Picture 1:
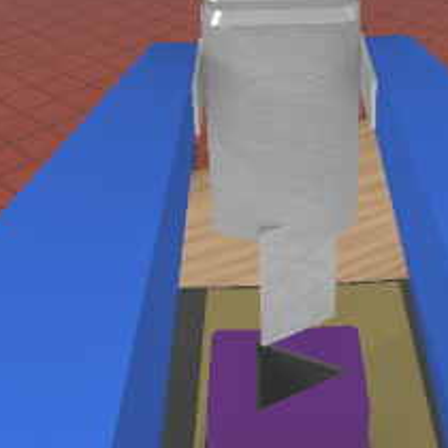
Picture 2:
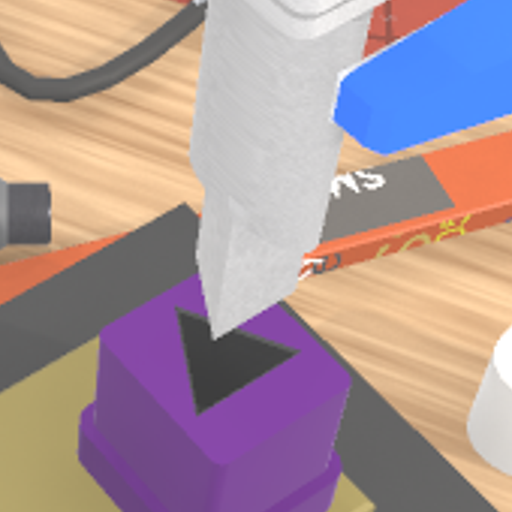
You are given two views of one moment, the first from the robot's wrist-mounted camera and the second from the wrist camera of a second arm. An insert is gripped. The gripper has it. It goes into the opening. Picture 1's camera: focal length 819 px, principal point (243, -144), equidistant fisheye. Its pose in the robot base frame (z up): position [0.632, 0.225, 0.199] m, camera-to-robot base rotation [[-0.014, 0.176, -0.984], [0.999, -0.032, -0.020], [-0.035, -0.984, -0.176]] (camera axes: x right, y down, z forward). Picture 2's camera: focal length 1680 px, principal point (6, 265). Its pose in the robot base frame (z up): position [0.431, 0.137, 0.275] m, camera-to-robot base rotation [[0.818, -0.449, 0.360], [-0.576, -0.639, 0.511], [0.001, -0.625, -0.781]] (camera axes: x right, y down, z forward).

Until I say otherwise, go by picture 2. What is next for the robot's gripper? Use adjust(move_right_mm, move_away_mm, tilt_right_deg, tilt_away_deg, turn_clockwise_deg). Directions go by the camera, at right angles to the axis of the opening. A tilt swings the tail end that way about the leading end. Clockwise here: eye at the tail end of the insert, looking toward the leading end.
adjust(0.0, 0.1, 0, 0, 0)
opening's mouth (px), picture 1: (286, 372)
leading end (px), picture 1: (286, 319)
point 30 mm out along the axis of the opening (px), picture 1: (285, 239)
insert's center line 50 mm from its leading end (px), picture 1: (281, 43)
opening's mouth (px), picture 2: (224, 356)
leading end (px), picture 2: (234, 297)
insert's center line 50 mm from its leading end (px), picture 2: (286, 3)
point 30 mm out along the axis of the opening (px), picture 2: (249, 210)
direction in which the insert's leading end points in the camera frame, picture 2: [0.00, 0.63, 0.78]
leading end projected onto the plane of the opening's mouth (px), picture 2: (223, 357)
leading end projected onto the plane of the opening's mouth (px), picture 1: (286, 372)
